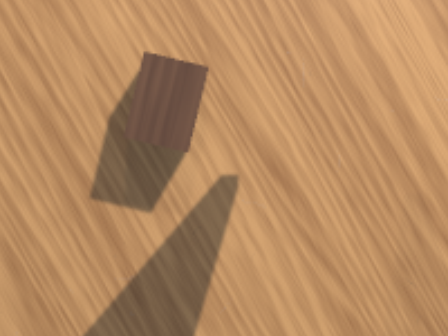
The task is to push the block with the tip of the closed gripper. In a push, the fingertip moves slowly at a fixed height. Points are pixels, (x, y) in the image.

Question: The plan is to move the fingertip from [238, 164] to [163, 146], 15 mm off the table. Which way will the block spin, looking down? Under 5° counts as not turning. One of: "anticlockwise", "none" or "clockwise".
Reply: clockwise
